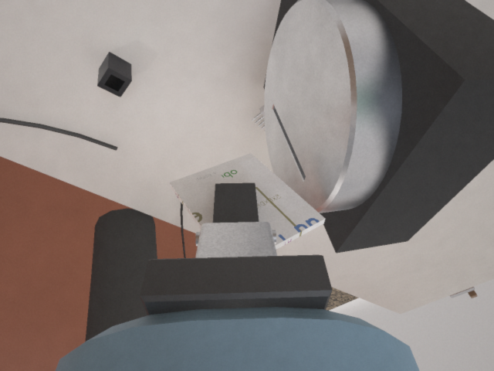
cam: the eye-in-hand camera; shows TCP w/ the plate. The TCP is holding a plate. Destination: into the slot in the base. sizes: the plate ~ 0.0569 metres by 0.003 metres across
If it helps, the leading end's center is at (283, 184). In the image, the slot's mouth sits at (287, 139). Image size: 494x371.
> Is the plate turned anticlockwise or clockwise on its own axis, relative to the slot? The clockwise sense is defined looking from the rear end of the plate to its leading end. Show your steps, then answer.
Across its leading end, its midline runs from (251, 155) to (324, 220)
Matched to the slot, that would run from (252, 147) to (321, 228)
So it's rolled about 11° anticlockwise
Final answer: anticlockwise
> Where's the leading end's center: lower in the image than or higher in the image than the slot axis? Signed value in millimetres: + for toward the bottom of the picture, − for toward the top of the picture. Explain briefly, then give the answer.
Leading end at (283, 184), slot at (287, 139)
Gap along the axis ≈ 11.6 mm
Pushed straight in, it lands at (305, 182)
Its miss has a component of 44.0 px toward the bottom of the picture
Scale that way ≈ 1.91 px/mm
Offset = 44.0 / 1.91 = 23.0 mm
Final answer: +23.0
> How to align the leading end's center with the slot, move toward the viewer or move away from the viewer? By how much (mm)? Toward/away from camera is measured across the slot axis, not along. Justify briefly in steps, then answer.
Leading end at (283, 184), slot at (287, 139)
Gap along the axis ≈ 11.6 mm
Pushed straight in, it lands at (305, 182)
Its miss has a component of 15.5 px toward the viewer
Scale that way ≈ 0.76 px/mm
Offset = 15.5 / 0.76 = 20.4 mm
Final answer: 20.4 mm away
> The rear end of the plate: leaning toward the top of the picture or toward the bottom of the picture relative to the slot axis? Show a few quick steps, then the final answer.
Leading end at (283, 184)
30 mm back along its center line: (231, 207)
If it were straight, that would be at (223, 190)
The difference has a component of 15.9 px toward the bottom of the picture
At about 2.18 px/mm, that's 15.9 / 2.18 = 7.3 mm
Its rear end leans asin(7.3 / 30) = 14° that way, so its leading end points toward the top of the picture
Final answer: down
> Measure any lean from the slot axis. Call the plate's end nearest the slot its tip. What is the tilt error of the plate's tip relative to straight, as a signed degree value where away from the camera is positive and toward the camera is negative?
+14°
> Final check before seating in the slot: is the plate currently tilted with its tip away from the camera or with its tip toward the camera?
It is tilted with its tip 14° away from the camera.
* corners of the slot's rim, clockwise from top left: (273, 104), (305, 176), (303, 180), (272, 109)
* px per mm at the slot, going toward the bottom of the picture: 1.8
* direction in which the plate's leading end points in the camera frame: [0.83, -0.34, 0.44]
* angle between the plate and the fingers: 58°
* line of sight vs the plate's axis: 58°
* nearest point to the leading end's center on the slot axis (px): (267, 140)
